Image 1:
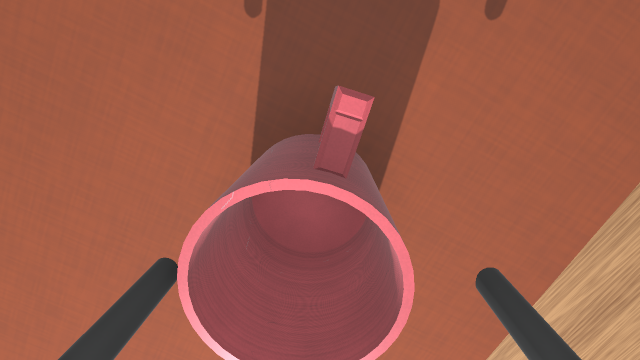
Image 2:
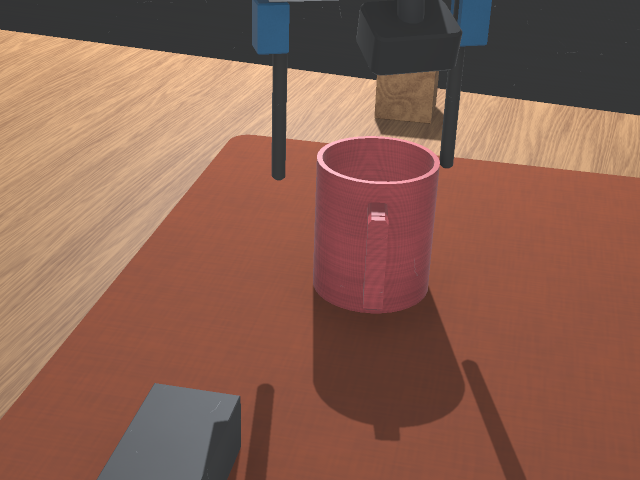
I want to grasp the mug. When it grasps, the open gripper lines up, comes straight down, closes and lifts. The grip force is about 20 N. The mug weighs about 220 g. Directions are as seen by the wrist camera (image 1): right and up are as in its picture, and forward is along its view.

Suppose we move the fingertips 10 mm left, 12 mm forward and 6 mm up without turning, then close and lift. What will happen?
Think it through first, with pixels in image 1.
Open fingertips: (170, 242) and (431, 250)
Their height above the table: 71 mm
Way in: clear.
The fingers overlap it by 21 mm from their tips.
Width at the pads: 77 mm
Once gripped, the pads press on it about 5° from head-on.
Weight: about 220 g
Center of mass: (309, 213), 1 mm horizontally from the middle of where it's gripped
The pads can hold that.
Answer: It's held firmly, and lifts cleanly.

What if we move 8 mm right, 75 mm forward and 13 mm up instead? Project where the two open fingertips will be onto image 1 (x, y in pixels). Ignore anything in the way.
(250, 211) and (423, 215)

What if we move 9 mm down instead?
(181, 293) and (473, 302)

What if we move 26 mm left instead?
(107, 268) and (398, 277)

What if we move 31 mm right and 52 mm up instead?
(268, 121) and (563, 127)
